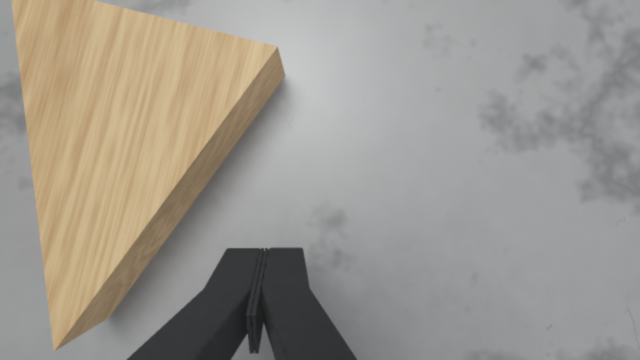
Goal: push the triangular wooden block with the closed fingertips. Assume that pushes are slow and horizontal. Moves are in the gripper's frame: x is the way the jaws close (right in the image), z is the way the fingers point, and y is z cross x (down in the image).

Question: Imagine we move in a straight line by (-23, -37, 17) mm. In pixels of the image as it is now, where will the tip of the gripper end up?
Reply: (180, 118)

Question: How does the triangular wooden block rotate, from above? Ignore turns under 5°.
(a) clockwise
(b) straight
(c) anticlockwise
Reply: c

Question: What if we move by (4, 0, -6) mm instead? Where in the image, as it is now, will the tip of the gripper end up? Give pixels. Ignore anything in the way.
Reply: (279, 277)

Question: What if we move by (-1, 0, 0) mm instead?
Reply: (262, 265)
